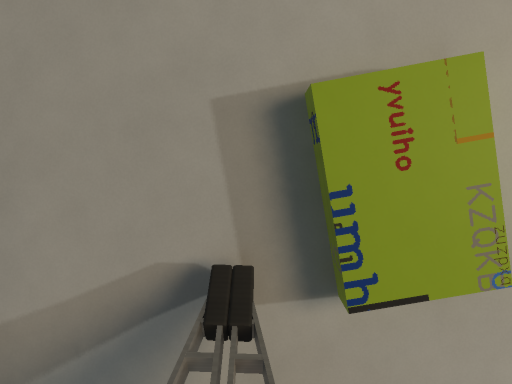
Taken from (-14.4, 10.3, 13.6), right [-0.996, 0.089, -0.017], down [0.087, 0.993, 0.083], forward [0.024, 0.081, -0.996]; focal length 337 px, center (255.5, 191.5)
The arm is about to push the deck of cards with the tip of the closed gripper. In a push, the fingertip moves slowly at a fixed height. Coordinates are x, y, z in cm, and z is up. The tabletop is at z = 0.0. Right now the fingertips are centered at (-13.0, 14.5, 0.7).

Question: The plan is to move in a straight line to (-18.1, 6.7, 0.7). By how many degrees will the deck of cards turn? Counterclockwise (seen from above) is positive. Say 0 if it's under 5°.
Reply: -26
